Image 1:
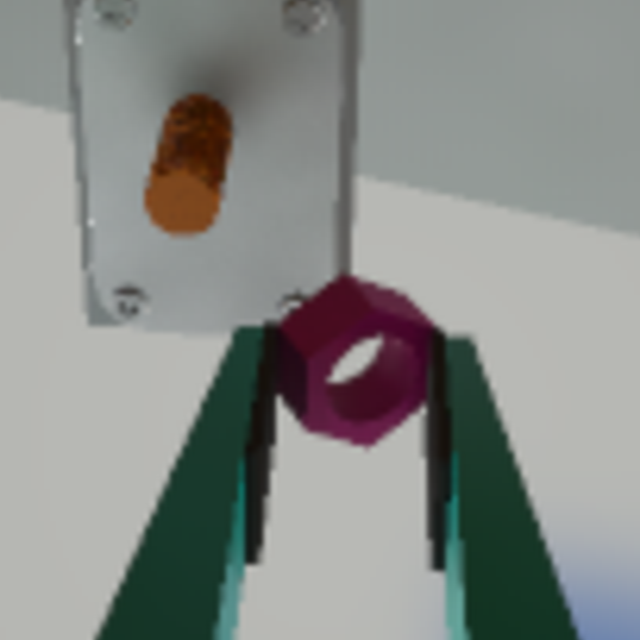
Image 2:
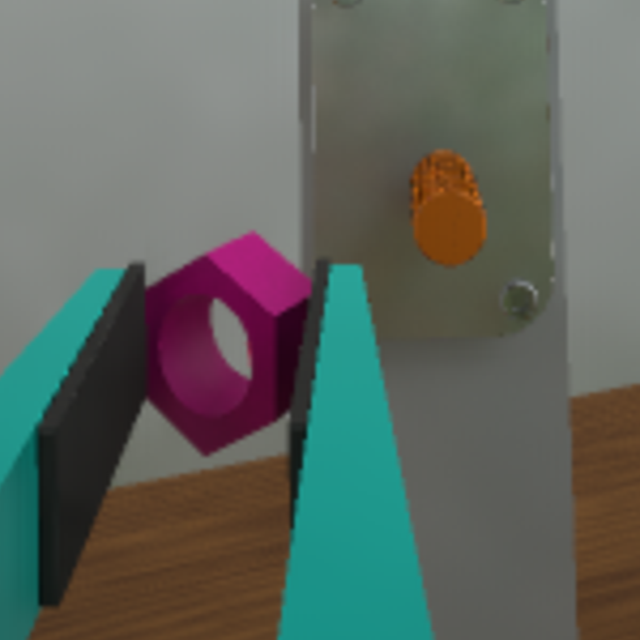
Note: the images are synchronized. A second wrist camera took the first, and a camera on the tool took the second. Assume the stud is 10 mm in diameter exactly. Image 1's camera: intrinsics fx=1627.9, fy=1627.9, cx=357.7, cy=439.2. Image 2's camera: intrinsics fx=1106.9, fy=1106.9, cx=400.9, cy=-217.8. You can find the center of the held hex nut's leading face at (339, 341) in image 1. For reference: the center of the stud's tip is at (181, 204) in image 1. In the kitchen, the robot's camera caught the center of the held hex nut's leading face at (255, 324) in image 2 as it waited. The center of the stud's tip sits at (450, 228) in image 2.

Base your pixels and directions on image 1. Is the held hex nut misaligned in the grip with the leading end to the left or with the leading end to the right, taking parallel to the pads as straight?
left

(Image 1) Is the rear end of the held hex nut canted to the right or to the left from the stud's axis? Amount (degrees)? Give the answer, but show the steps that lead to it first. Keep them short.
Leading end at (339, 341)
10 mm back along its center line: (378, 387)
If it were straight, that would be at (336, 391)
The difference has a component of 41.5 px to the right
At about 9.18 px/mm, that's 41.5 / 9.18 = 4.5 mm
Its rear end leans asin(4.5 / 10) = 27° that way, so its leading end points to the left
Answer: right, 27°
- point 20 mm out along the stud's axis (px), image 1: (163, 283)
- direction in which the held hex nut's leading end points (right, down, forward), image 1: [-0.44, -0.54, 0.72]
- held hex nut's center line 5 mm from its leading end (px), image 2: (226, 341)
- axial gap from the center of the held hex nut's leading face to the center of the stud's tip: 31.5 mm
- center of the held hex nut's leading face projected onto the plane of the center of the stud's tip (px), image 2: (286, 233)
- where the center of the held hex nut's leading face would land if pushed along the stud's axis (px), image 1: (346, 210)
